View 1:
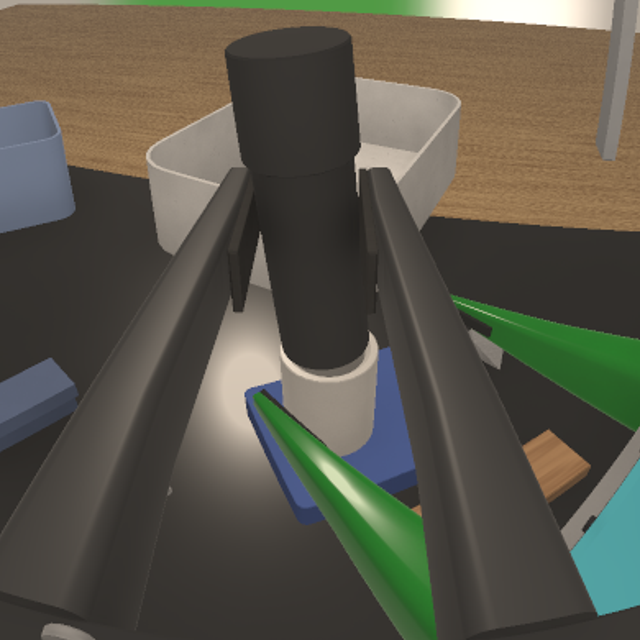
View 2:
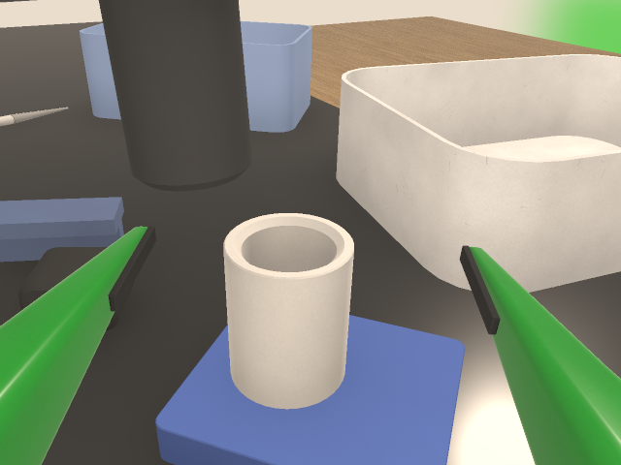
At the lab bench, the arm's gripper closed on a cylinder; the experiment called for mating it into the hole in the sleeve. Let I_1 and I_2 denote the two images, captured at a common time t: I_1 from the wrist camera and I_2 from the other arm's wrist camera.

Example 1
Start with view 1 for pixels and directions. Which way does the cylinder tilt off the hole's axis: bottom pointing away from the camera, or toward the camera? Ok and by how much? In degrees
0°
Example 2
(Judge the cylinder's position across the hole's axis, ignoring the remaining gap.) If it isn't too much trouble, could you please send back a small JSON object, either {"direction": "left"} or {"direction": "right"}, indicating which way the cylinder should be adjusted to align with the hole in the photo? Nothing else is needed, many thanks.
{"direction": "right"}
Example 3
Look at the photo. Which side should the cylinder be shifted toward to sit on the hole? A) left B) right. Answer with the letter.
B
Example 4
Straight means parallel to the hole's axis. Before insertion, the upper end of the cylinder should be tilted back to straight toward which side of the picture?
Right
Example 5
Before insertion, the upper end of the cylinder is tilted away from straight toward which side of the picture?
Left
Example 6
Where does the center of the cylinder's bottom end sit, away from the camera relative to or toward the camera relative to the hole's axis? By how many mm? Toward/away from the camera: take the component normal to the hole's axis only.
Toward, 28.6 mm
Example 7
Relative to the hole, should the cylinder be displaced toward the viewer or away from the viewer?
Away from the viewer
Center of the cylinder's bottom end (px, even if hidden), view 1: (326, 344)
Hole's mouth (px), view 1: (328, 347)
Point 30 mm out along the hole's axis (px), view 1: (328, 283)
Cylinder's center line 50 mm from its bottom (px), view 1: (306, 199)
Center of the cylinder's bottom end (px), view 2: (194, 172)
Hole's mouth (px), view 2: (289, 241)
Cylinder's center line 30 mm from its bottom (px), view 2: (173, 25)
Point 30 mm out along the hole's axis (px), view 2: (290, 137)
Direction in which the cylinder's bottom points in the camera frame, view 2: [0.04, 0.90, 0.43]
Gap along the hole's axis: 28.6 mm
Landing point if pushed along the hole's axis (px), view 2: (203, 282)
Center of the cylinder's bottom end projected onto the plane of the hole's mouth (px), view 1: (326, 406)
